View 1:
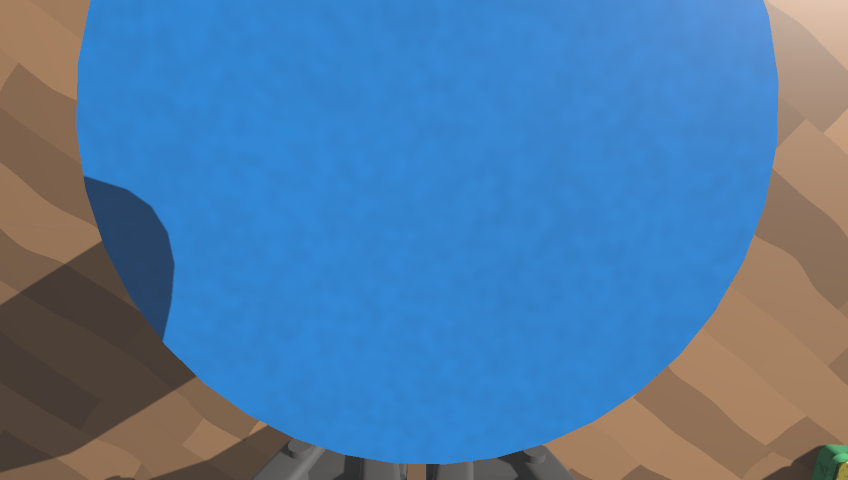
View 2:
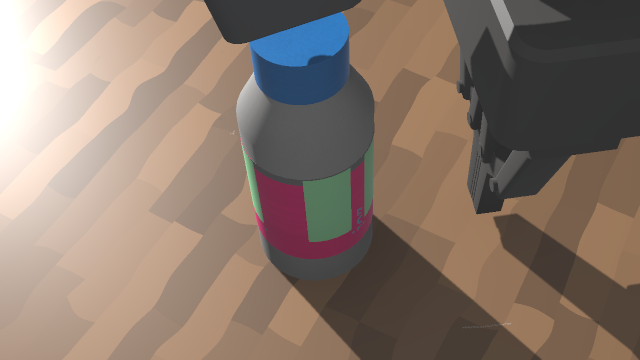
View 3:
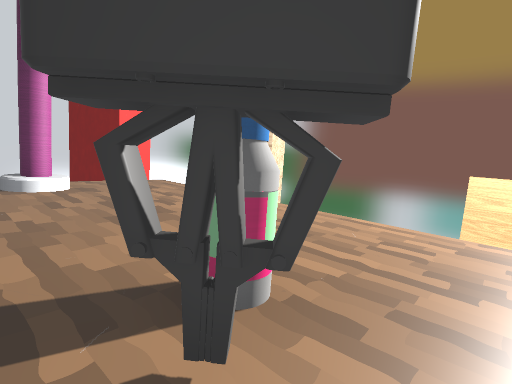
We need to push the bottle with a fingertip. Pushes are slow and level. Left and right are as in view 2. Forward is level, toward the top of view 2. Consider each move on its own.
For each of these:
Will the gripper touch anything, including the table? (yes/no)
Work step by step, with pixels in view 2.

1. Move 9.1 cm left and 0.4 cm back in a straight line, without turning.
Path of the gripper's tip: (483, 197) to (242, 211)
Height above the table: 0.8 cm to 0.8 cm
After 3.0 cm, the body of the gripper hits the bottle at (347, 27).
Answer: yes

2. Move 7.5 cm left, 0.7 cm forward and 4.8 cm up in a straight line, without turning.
Path of the gripper's tip: (483, 197) to (273, 101)
Height above the table: 0.8 cm to 5.6 cm
After 4.3 cm, a finger hits the bottle at (370, 99).
Answer: yes
